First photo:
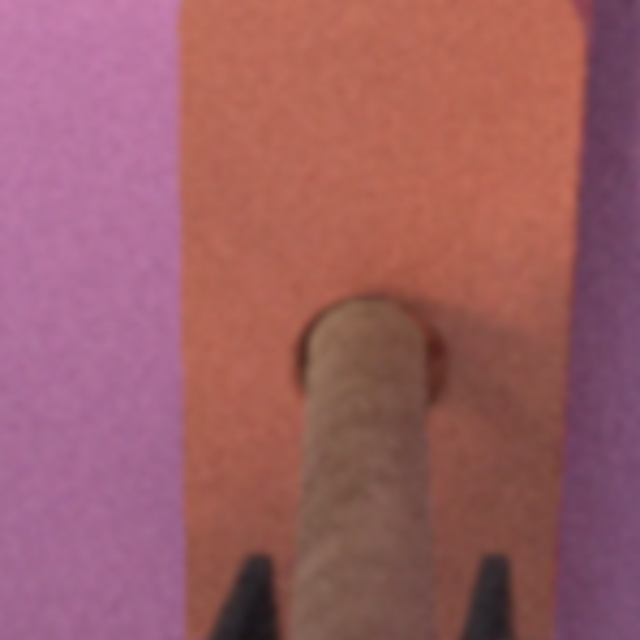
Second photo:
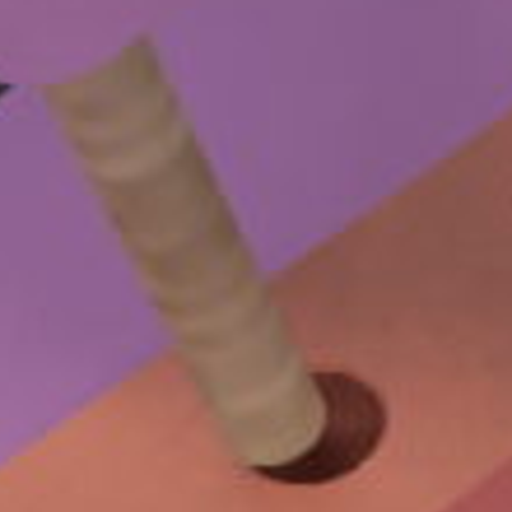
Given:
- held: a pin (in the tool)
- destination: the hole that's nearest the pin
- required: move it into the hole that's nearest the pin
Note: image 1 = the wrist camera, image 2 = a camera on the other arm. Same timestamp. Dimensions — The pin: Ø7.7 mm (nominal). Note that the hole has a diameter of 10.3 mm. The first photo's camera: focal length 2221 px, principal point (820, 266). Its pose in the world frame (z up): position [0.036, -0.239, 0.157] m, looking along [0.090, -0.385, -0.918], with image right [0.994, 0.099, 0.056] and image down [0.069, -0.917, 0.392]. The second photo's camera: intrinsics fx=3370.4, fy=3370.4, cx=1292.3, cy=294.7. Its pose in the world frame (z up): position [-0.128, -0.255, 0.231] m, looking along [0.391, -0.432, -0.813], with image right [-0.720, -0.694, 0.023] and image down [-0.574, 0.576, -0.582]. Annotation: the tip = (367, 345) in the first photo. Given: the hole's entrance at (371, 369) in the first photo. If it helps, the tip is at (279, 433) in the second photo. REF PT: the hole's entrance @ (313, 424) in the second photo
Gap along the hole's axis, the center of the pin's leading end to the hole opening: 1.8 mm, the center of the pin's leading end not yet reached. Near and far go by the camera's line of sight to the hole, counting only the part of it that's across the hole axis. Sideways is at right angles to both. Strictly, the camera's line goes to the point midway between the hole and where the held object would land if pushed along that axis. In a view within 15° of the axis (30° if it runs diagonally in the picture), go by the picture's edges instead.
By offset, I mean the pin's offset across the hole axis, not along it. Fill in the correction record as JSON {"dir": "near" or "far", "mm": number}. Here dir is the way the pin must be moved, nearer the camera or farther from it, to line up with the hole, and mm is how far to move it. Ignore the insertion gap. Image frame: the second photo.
{"dir": "far", "mm": 1.0}

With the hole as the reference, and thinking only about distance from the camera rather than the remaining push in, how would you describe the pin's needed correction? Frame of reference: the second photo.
Further from the camera

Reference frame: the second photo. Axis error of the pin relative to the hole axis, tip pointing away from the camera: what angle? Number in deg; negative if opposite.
-6.5

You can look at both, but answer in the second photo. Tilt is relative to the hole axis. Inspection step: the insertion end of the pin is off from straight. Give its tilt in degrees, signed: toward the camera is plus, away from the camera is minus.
6.5°

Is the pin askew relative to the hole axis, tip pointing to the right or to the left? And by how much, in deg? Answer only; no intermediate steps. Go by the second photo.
right, 3.0°

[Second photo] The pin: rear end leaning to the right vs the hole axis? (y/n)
no

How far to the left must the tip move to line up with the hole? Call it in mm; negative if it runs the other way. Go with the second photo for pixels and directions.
-2.6
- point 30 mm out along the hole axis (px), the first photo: (303, 597)
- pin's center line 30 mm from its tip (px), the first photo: (365, 568)
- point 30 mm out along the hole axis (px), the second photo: (220, 182)
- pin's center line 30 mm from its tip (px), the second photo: (144, 163)
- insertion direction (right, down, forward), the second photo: [-0.02, 0.58, 0.81]
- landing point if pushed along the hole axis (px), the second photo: (284, 446)
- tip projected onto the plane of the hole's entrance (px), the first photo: (370, 334)
